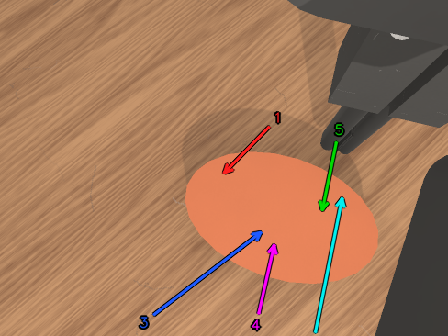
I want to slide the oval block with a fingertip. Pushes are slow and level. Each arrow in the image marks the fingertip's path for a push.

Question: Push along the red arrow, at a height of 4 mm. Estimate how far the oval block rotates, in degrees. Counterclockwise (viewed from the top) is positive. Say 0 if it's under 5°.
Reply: 19
